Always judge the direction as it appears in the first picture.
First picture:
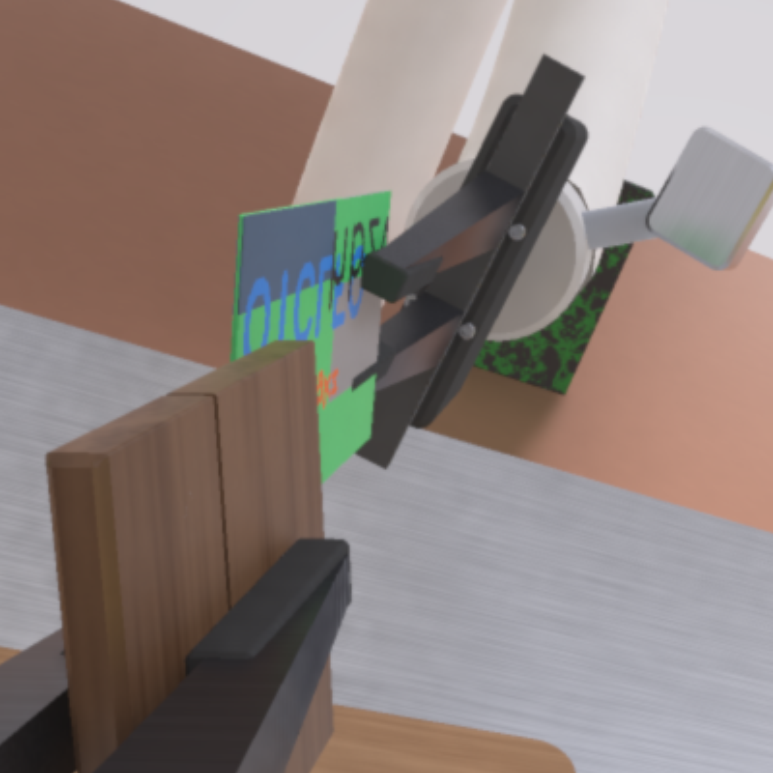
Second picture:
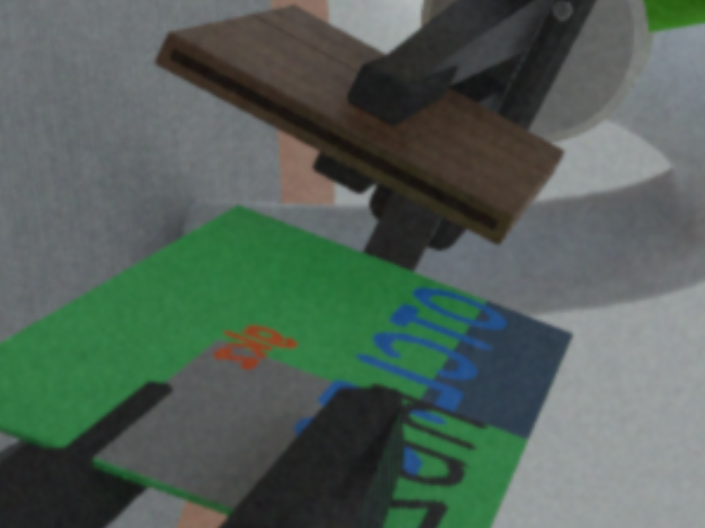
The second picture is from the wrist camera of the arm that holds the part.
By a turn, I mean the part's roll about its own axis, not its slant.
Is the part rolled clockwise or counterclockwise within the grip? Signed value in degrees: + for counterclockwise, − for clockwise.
20
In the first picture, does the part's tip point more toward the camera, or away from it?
Toward
